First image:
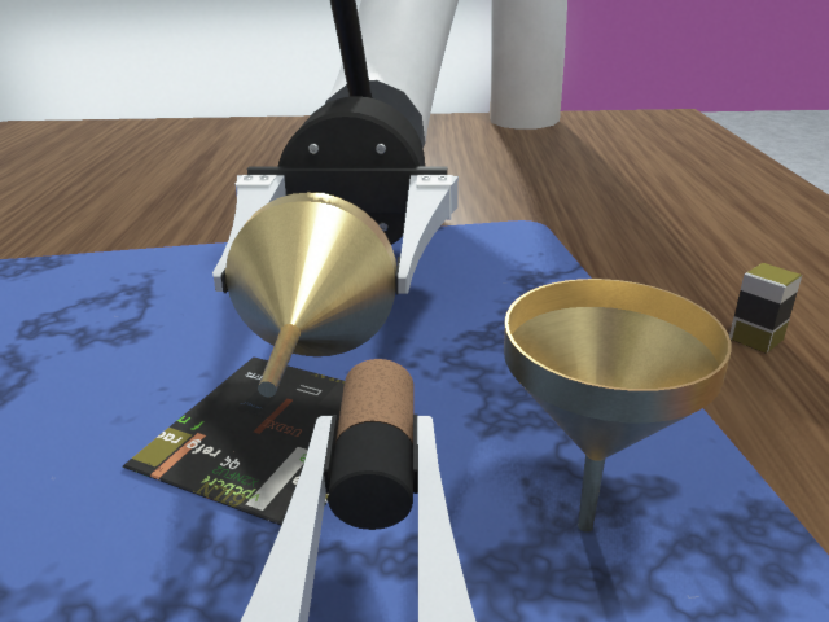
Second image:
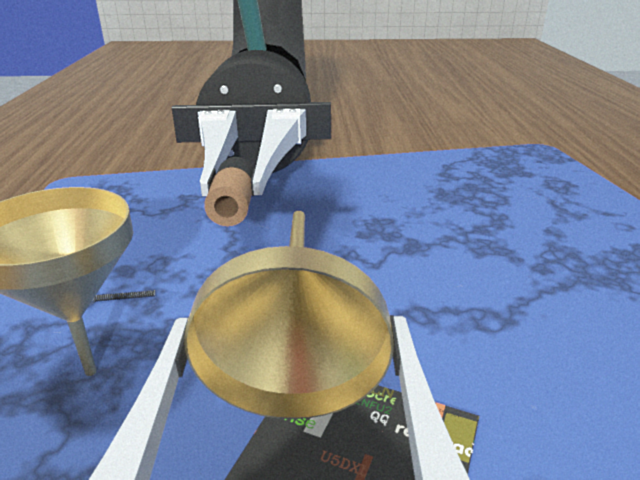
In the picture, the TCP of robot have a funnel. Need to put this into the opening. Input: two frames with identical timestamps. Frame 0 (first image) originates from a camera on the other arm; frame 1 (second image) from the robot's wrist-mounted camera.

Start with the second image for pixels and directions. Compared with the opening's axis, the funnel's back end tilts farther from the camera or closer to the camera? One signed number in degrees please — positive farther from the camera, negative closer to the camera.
+6
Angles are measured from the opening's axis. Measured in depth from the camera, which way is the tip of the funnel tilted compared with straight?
Toward the camera
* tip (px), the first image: (267, 389)
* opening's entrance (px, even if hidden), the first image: (379, 387)
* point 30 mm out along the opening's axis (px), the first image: (383, 324)
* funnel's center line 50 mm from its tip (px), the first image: (300, 307)
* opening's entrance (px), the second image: (226, 206)
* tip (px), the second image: (298, 216)
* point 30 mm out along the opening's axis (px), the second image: (215, 238)
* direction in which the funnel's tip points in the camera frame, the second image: [0.00, -0.55, 0.84]
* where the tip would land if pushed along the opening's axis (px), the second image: (298, 212)
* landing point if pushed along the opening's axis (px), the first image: (264, 397)
